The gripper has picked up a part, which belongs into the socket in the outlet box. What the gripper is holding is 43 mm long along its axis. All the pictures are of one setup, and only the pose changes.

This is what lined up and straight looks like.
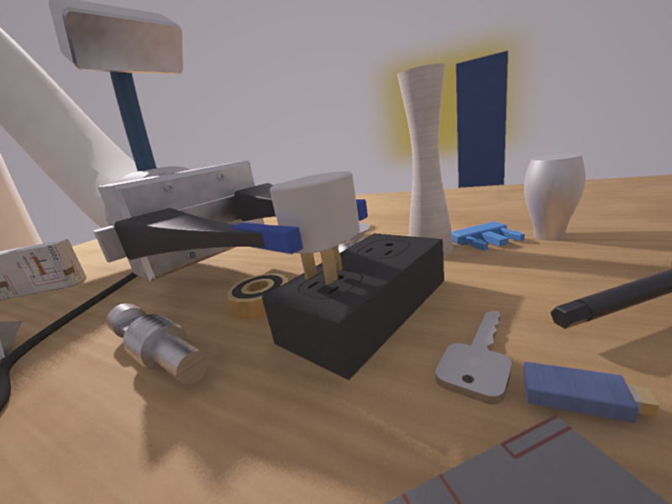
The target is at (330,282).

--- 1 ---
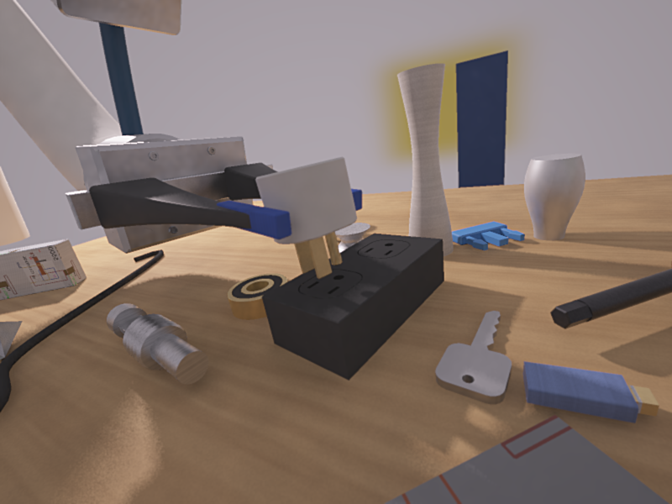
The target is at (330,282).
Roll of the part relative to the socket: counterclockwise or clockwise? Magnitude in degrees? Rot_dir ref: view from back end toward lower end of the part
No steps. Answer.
Clockwise, 12.8°

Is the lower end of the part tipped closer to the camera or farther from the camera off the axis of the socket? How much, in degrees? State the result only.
Closer, 3.5°

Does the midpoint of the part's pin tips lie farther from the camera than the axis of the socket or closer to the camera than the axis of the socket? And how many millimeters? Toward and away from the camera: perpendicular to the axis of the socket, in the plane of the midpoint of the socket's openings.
Closer, 6.4 mm

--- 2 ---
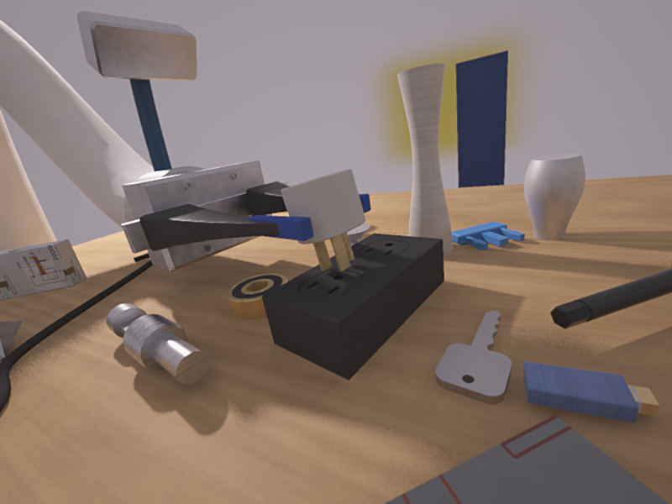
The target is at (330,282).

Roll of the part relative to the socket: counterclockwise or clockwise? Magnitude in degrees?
Clockwise, 1.2°

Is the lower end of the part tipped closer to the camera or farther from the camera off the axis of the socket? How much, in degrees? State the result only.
Closer, 6.6°

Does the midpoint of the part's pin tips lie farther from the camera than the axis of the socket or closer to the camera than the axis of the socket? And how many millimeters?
Farther, 12.3 mm

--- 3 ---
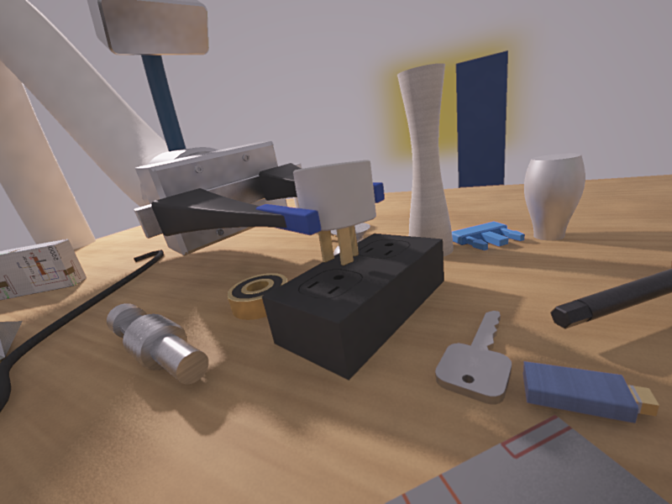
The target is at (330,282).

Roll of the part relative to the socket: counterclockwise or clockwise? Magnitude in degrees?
Clockwise, 4.8°

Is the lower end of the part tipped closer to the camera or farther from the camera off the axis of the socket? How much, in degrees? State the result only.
Closer, 5.7°

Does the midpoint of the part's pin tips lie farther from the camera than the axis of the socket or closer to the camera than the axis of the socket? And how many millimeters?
Farther, 7.5 mm

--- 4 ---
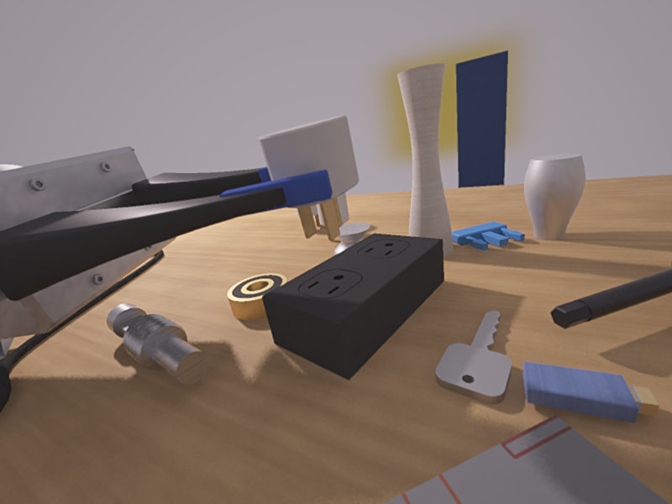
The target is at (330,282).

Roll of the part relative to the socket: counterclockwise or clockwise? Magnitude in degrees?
Counterclockwise, 3.4°

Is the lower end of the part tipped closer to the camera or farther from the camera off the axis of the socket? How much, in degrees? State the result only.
Farther, 4.7°

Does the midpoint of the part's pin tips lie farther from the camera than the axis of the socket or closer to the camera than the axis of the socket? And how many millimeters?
Closer, 1.0 mm

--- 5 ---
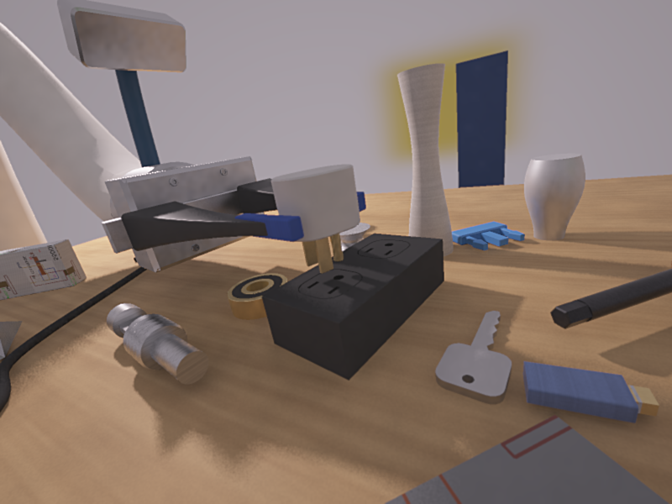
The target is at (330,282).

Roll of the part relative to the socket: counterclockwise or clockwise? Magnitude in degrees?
Clockwise, 15.5°

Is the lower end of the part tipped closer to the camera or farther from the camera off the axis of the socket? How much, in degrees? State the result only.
0.0°

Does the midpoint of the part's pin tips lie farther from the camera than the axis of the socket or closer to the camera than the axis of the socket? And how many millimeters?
Farther, 6.9 mm

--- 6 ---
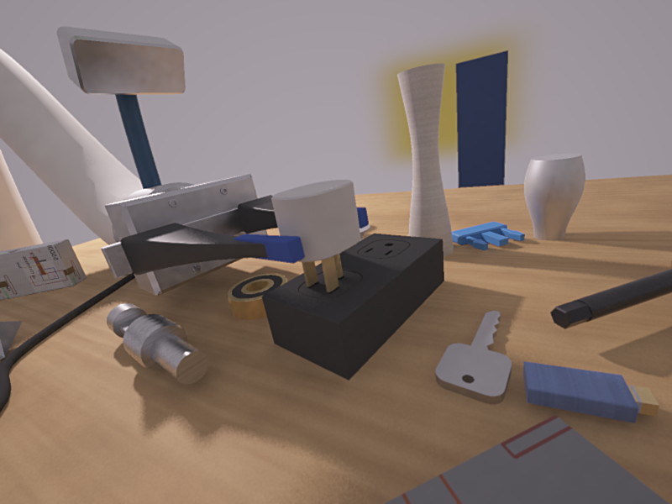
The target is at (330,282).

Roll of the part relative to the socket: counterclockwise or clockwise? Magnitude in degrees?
0.0°

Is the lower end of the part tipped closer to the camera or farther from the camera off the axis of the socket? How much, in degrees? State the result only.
0.0°

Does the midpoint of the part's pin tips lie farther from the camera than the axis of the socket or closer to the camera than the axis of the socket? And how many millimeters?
Farther, 0.1 mm

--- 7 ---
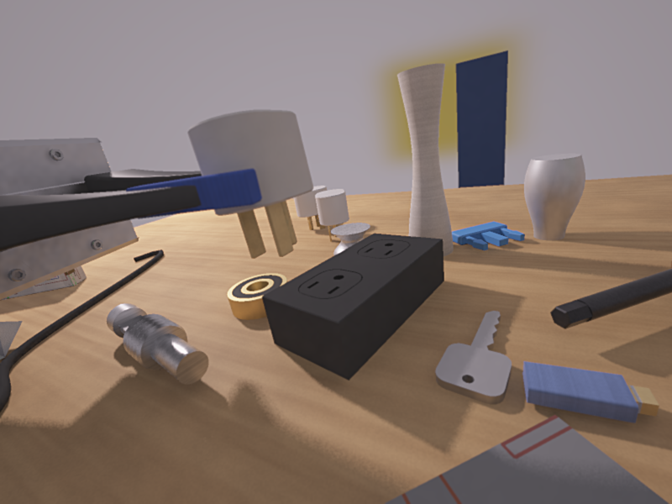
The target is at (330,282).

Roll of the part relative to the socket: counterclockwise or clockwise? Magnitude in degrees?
Counterclockwise, 12.2°

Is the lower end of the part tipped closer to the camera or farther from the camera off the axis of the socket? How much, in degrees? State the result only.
Closer, 4.1°

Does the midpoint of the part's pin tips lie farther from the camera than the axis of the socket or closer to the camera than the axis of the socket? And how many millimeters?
Closer, 22.5 mm
